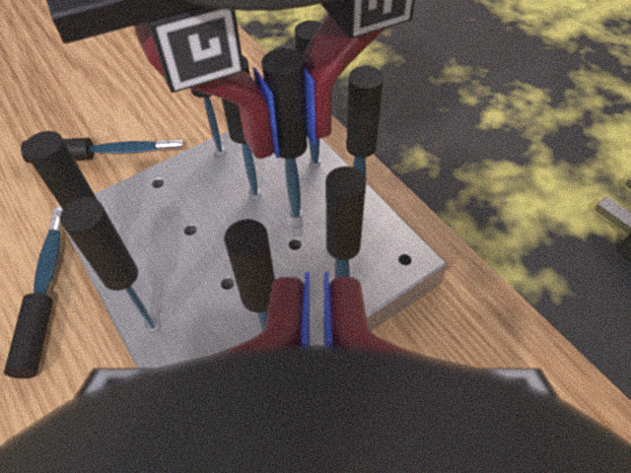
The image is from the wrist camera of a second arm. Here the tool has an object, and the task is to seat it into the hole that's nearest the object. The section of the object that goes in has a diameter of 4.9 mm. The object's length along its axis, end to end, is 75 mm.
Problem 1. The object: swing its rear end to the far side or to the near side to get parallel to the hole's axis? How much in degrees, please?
0.0°
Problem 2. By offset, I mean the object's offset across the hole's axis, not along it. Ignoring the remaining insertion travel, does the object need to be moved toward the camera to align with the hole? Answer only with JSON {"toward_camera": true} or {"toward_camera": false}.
{"toward_camera": false}
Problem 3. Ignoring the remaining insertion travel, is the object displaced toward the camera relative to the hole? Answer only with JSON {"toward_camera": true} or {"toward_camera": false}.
{"toward_camera": true}
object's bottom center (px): (297, 232)
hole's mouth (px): (295, 244)
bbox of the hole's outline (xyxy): [288, 239, 301, 250]
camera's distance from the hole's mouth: 20.7 cm
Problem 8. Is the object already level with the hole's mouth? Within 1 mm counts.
no
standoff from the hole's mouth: 12 mm
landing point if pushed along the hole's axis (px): (298, 250)
